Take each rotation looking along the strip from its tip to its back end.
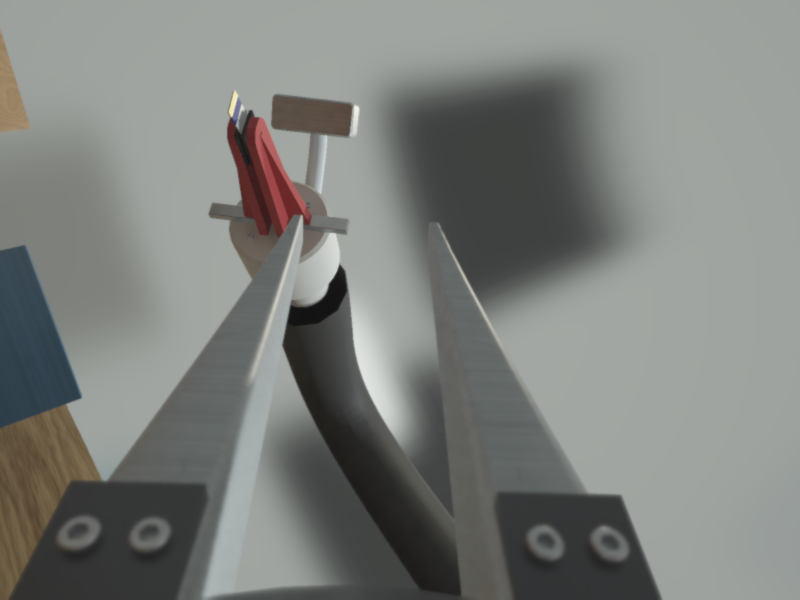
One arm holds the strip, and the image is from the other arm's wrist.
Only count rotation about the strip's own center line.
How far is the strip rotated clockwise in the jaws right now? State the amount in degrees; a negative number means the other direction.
-2

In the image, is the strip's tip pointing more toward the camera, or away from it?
toward
